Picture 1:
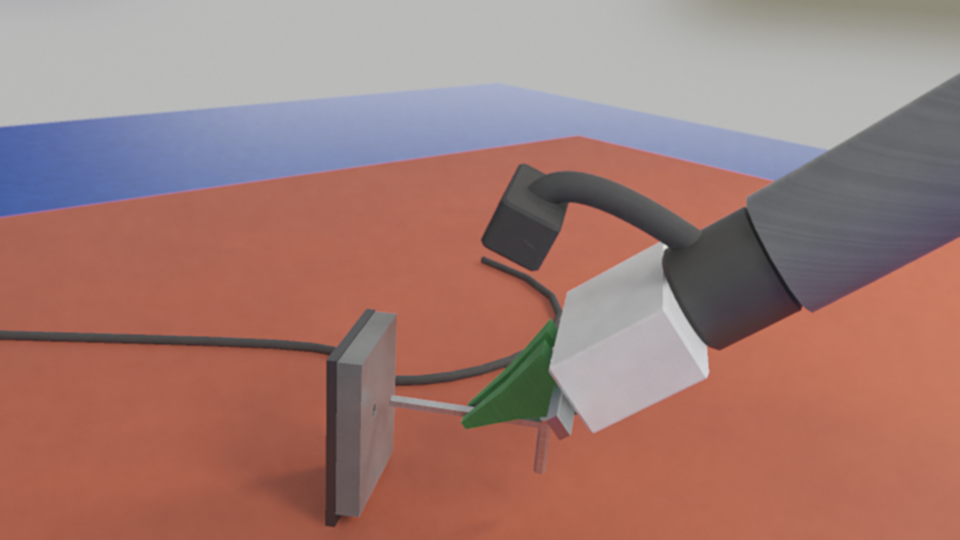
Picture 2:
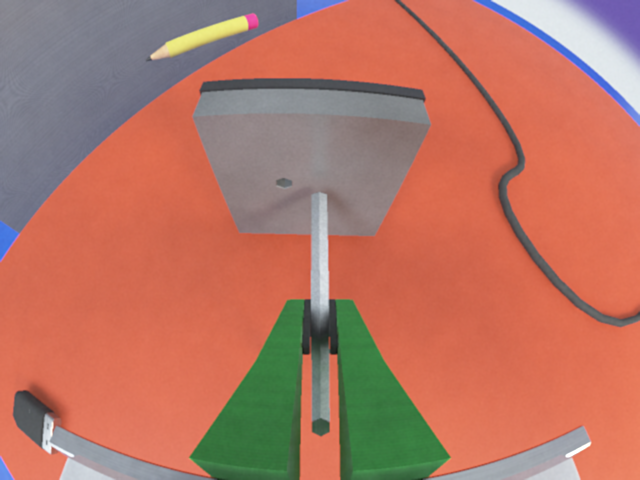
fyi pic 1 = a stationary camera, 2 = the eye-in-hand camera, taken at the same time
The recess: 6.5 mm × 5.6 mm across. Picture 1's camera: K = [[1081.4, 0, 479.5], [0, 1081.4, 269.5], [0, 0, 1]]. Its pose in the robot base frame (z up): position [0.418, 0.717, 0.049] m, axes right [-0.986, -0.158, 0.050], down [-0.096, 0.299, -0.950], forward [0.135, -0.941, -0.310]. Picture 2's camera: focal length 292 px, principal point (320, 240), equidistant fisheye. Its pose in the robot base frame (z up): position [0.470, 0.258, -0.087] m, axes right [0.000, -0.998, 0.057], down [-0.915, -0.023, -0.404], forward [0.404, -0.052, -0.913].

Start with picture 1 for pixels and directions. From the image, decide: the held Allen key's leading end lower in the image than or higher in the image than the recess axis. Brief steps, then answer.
Tip at (390, 400), recess at (374, 410)
Gap along the axis ≈ 4.8 mm
Pushed straight in, it lands at (380, 399)
Its miss has a component of 11.7 px up in the image
Scale that way ≈ 2.12 px/mm
Offset = 11.7 / 2.12 = 5.5 mm
Answer: higher

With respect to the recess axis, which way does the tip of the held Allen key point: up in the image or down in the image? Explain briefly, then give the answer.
Tip at (390, 400)
50 mm back along its center line: (493, 415)
If it were straight, that would be at (493, 412)
The difference has a component of 3.3 px down in the image
At about 2.12 px/mm, that's 3.3 / 2.12 = 1.6 mm
Its tail end leans asin(1.6 / 50) = 2° that way, so its tip points up in the image
Answer: up

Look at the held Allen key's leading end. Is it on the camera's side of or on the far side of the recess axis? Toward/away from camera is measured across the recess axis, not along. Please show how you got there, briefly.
Picture 1: tip at (390, 400), recess at (374, 410)
Picture 2: tip at (319, 195), recess at (284, 183)
Let g be the gap along the axis, d the offset away from picture 1's camera, and s the offset downward in picture 1
s ≈ -5.5 mm
In picture 1 it looks 7.1 mm out along the axis: 0.98 g + 0.22 d = 7.1
In picture 2 it looks 12.5 mm across the axis (right is positive): 0.94 d - 0.35 s = 12.5
Solving: g = 4.7 mm, d = 11.2 mm
Answer: far side

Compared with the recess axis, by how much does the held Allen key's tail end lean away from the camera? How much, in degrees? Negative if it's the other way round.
1
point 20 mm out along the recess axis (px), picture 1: (415, 415)
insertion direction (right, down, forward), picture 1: [-0.99, -0.10, 0.14]
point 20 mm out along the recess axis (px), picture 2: (280, 234)
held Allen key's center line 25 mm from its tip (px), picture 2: (319, 264)
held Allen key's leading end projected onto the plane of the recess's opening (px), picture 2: (319, 184)
